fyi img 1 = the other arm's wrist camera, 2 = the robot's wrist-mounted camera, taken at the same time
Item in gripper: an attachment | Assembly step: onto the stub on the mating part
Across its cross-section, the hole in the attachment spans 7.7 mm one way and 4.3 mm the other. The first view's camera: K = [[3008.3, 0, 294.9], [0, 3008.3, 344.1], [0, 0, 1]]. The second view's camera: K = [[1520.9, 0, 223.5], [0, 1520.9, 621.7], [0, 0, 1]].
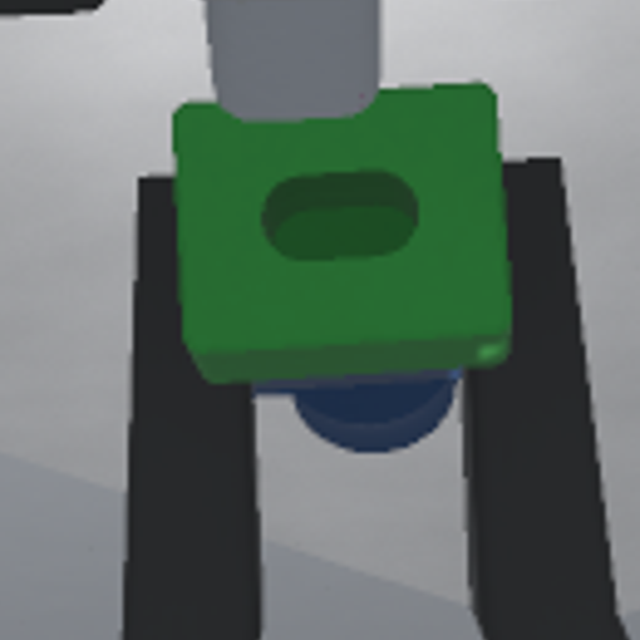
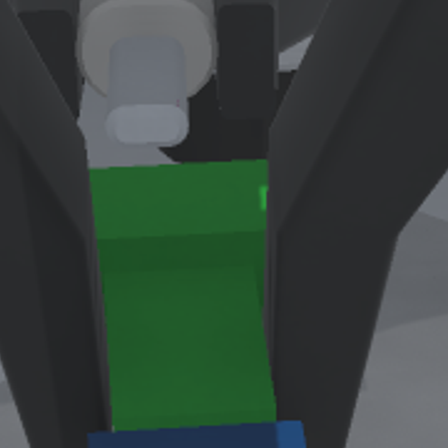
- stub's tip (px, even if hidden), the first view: (296, 86)
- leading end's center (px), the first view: (340, 215)
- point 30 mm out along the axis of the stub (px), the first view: (307, 326)
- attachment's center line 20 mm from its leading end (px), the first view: (356, 295)
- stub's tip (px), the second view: (147, 130)
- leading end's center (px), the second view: (171, 232)
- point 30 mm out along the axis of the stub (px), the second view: (147, 300)
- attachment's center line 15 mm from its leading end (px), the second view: (185, 357)
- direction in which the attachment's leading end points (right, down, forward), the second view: [-0.09, -0.76, 0.64]
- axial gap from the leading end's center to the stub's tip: 17.4 mm
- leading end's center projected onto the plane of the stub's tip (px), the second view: (168, 141)
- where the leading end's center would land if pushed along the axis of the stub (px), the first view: (338, 62)

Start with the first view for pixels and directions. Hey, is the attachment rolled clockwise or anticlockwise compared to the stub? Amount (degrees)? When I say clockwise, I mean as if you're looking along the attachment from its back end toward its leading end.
0.4 deg clockwise

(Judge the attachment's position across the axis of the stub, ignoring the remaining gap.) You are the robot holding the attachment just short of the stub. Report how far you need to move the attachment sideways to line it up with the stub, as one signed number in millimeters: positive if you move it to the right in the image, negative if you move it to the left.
-1.8 mm

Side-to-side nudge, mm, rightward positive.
-1.8 mm

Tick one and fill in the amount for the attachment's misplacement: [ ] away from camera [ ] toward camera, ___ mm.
Away from camera, 1.1 mm

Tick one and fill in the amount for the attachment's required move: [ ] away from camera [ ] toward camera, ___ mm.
Toward camera, 1.1 mm

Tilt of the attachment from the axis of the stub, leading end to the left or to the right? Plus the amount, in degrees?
2.5 deg left

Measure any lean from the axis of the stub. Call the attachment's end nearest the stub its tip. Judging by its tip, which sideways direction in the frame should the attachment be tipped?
Right

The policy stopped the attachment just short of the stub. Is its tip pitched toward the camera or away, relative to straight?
Its tip is pitched toward the camera.

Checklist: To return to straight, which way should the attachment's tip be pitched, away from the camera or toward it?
The tip should be pitched 9.5° away from the camera.

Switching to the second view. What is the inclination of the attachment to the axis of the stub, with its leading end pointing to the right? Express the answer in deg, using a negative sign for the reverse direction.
-2.9

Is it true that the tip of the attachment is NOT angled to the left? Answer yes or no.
no
